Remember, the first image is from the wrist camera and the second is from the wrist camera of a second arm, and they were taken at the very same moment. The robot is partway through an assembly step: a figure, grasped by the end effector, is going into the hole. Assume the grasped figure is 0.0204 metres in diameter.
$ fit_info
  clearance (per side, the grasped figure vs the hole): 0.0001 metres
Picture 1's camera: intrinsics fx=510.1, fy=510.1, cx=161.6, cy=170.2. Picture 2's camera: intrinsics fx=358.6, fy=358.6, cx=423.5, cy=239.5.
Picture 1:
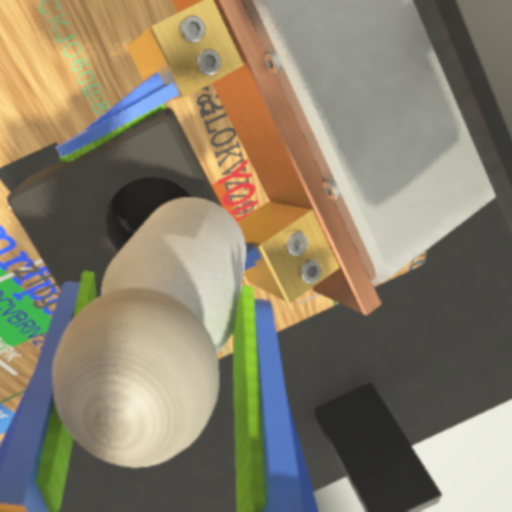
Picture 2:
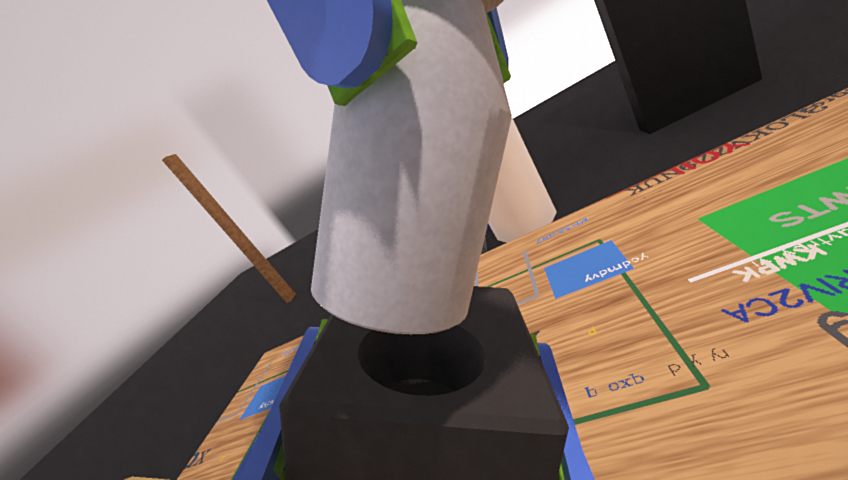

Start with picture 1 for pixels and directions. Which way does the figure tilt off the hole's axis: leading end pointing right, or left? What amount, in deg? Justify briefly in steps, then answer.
Leading end at (192, 248)
50 mm back along its center line: (119, 408)
If it were straight, that would be at (197, 443)
The difference has a component of 80.7 px left
At about 10.17 px/mm, that's 80.7 / 10.17 = 7.9 mm
Its tail end leans asin(7.9 / 50) = 9° that way, so its leading end points right
Answer: Right, 9°
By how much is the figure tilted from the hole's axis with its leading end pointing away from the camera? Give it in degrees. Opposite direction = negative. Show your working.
If it were straight, the figure would be seen about 22° from end-on
It's seen about 20° from end-on
Its tail end leans 22 - 20 = 2° toward the camera, so its leading end points away from the camera
Answer: 2
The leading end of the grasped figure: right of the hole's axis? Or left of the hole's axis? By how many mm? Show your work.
Leading end at (192, 248), hole at (152, 222)
Gap along the axis ≈ 13.0 mm
Pushed straight in, it lands at (191, 225)
Its miss has a component of 39.5 px right
Scale that way ≈ 4.58 px/mm
Offset = 39.5 / 4.58 = 8.6 mm
Answer: Right, 8.6 mm
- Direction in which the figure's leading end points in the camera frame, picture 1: [0.20, -0.17, 0.97]
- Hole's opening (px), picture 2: (422, 349)
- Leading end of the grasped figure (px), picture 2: (390, 297)
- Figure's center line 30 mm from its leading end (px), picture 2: (433, 55)
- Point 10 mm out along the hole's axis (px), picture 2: (425, 294)
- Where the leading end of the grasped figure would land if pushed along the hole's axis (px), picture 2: (388, 378)
